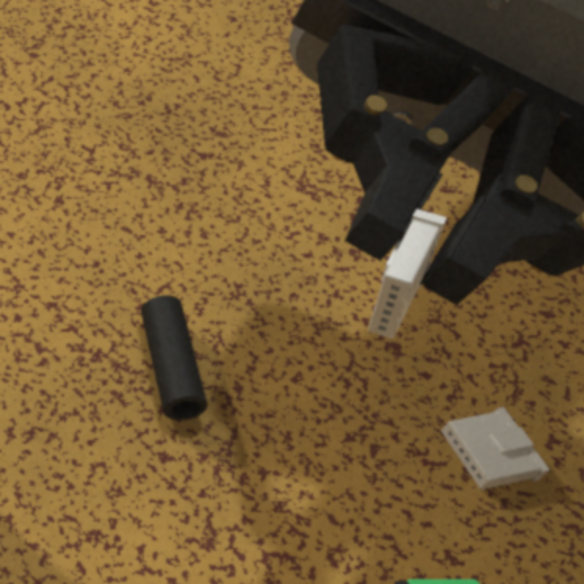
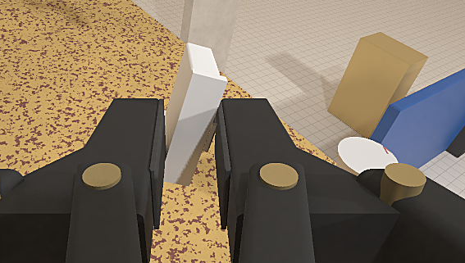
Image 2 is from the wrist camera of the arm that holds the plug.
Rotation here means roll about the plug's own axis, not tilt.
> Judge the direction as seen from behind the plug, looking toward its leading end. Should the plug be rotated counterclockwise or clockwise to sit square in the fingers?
Counterclockwise
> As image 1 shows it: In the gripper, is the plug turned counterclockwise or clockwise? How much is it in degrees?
Counterclockwise, 17°
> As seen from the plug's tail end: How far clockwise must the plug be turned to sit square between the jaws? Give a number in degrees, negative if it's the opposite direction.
-17
